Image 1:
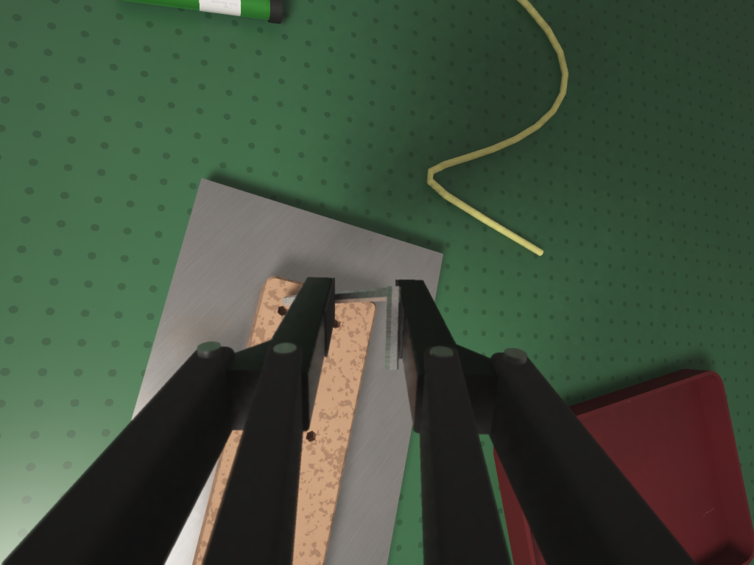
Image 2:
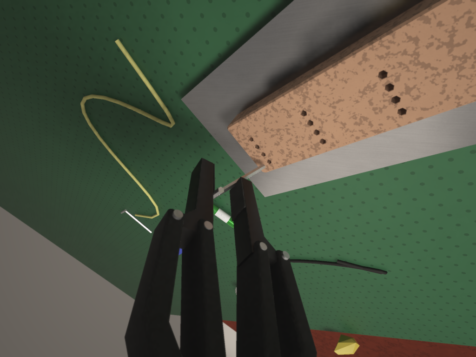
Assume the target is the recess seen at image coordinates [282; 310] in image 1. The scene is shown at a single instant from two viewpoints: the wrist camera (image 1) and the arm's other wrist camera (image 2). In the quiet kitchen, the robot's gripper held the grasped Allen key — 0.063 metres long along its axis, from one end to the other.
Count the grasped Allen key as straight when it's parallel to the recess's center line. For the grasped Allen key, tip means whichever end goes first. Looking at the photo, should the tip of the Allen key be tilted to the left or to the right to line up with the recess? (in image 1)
To the right.
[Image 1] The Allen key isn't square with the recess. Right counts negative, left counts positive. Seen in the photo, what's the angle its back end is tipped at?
-21°
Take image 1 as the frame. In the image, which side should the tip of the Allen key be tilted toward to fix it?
Right
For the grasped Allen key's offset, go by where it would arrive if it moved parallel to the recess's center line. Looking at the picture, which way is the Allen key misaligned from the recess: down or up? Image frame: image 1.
Up
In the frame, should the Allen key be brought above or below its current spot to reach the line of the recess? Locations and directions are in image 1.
Below
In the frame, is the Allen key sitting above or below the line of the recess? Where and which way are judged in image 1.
Above
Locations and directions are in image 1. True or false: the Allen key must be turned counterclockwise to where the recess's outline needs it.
False
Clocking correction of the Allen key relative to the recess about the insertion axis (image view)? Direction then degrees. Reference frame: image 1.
CW 11 deg
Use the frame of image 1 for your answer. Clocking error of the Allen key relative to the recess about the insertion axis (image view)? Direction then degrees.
CCW 11 deg
